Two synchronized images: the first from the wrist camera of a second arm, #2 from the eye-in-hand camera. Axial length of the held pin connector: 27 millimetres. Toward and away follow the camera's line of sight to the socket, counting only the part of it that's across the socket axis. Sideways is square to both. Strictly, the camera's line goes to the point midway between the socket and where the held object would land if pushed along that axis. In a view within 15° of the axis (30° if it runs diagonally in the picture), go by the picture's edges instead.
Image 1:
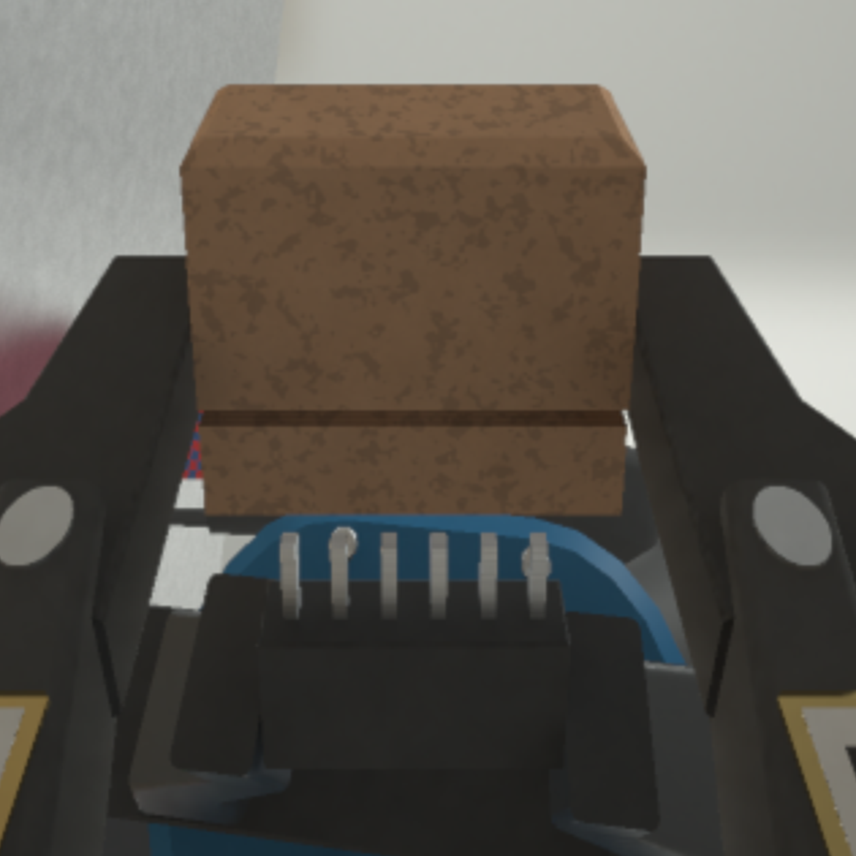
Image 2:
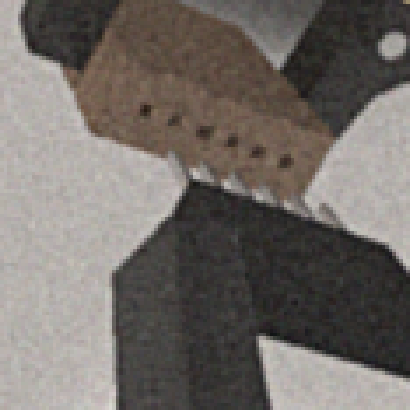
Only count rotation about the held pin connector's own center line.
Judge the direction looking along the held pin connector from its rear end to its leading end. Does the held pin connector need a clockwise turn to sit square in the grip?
No

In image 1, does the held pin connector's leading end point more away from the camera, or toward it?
Toward

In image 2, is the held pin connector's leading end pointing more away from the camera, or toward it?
Away
